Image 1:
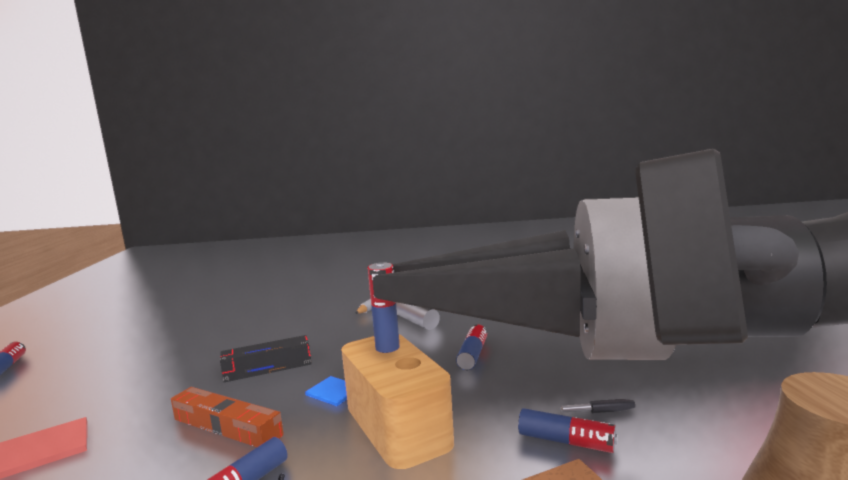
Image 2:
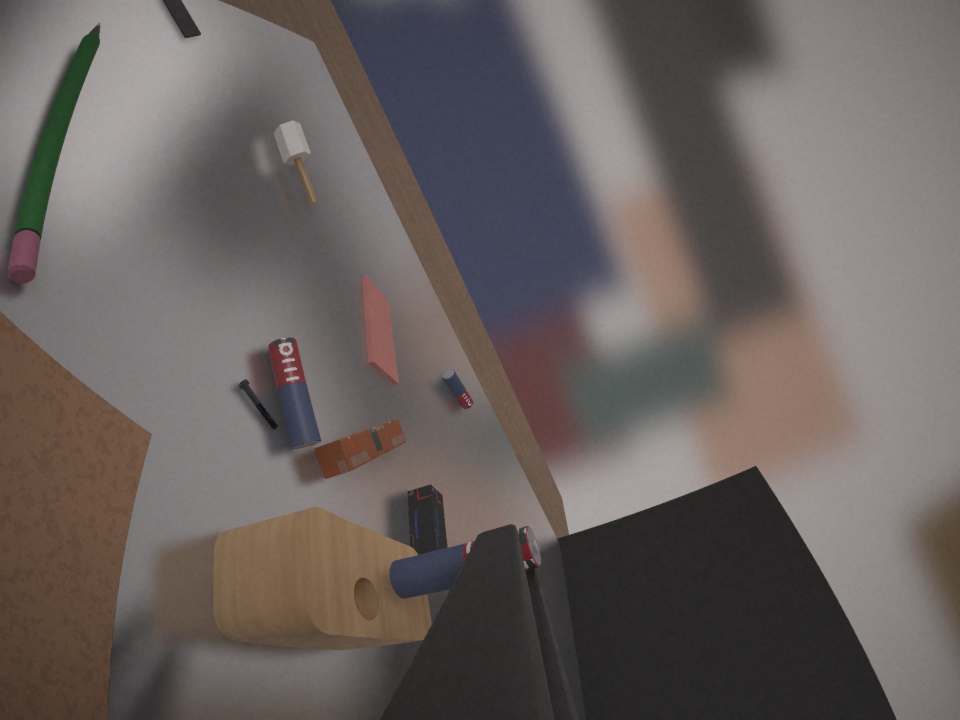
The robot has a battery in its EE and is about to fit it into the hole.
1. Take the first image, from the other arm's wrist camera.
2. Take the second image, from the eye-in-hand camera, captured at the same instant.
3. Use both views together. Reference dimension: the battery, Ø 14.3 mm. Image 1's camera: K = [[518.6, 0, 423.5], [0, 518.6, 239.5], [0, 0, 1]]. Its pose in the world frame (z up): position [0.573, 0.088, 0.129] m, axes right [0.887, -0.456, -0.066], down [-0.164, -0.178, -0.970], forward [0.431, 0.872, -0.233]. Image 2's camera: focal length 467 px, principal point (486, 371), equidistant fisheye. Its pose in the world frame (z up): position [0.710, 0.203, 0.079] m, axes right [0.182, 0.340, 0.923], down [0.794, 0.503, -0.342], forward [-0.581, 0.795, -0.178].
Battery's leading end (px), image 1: (387, 347)
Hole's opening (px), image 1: (408, 363)
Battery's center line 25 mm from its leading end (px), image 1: (384, 307)
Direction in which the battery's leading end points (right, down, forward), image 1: [0.07, 0.97, 0.23]
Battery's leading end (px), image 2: (399, 579)
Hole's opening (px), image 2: (366, 599)
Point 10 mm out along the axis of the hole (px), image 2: (392, 594)
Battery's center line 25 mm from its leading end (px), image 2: (463, 565)
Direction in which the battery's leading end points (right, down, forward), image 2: [-0.92, 0.34, 0.18]
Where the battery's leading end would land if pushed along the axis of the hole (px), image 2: (382, 583)
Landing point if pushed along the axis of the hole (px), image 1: (388, 359)
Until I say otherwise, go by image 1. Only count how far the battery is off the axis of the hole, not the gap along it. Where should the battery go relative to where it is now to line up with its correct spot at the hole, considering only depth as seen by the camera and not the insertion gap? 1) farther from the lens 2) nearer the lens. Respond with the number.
2
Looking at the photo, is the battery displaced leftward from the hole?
Yes
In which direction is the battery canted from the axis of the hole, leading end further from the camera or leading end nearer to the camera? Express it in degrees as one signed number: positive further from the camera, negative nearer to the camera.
0
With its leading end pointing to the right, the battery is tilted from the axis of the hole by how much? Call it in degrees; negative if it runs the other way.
0
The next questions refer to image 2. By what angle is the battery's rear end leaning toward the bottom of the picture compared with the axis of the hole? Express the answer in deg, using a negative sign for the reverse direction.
0
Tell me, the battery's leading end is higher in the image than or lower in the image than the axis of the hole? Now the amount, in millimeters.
Higher, 4.5 mm
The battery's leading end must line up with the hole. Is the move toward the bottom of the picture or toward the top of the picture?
Down
